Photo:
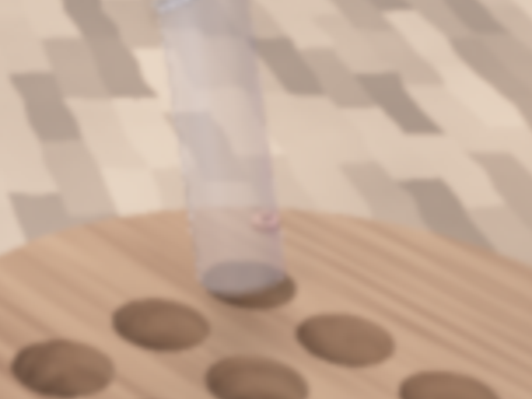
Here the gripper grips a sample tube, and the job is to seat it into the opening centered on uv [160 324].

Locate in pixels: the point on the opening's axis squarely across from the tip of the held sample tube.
(165, 285)
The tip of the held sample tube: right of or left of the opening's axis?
Right
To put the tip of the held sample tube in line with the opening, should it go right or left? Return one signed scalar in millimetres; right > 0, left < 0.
-12
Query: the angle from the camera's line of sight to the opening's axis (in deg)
58°
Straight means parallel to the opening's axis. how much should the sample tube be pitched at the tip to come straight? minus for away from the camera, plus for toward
-10°
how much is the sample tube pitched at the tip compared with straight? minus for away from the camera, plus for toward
+10°
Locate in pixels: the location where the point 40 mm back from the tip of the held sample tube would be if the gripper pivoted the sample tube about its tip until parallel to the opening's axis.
(275, 39)
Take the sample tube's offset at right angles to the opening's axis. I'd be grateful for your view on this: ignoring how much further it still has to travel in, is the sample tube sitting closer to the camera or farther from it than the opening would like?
farther
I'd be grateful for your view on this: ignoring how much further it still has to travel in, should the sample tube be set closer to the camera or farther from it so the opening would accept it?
closer
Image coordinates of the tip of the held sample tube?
(243, 280)
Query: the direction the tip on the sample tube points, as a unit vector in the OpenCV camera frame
[0.16, 0.93, 0.32]
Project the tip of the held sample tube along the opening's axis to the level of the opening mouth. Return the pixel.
(238, 319)
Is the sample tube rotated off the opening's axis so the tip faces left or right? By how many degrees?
Right, 14°
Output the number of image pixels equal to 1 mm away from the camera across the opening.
3.5
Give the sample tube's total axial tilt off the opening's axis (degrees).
18°
